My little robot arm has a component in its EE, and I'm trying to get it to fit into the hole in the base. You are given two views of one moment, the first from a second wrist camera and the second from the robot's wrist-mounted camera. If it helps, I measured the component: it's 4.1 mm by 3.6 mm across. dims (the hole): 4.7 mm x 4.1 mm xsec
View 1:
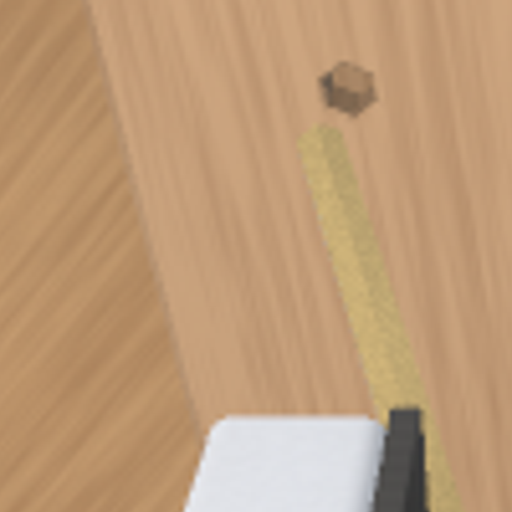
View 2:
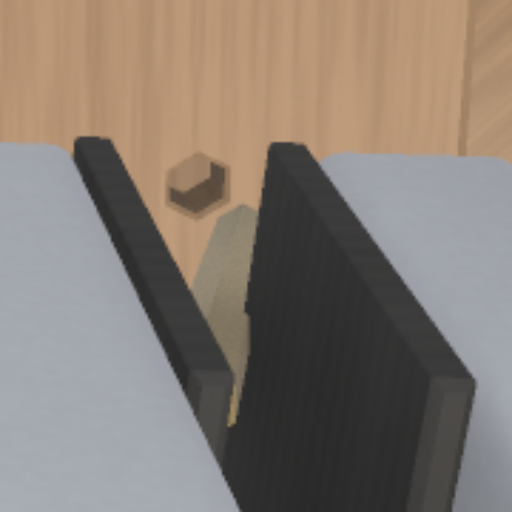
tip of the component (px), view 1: (320, 142)
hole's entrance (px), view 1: (349, 92)
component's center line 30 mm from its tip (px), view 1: (401, 403)
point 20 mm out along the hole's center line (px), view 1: (319, 201)
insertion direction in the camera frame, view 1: [0.00, -0.57, 0.82]
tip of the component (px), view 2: (243, 231)
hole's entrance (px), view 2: (197, 186)
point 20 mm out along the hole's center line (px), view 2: (261, 287)
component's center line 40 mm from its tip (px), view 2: (219, 315)
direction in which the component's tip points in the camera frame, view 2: [0.28, -0.15, 0.95]
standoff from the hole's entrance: 10 mm
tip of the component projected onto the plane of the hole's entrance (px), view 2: (214, 185)
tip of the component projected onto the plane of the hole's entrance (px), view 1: (334, 93)
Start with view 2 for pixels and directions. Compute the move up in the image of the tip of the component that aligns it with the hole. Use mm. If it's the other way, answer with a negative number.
0
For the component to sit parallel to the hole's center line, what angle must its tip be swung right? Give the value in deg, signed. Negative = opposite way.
-16
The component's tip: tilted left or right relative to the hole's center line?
right
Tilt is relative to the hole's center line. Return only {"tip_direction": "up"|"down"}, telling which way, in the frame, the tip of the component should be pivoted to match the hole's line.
{"tip_direction": "up"}
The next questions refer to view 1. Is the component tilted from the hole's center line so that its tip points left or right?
left
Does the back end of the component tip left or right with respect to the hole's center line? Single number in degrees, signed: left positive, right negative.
-20
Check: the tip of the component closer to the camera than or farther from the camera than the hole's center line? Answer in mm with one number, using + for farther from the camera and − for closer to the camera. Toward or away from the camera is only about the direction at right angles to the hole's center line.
0
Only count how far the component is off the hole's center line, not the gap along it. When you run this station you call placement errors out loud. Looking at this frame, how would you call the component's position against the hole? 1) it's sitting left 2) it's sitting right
1
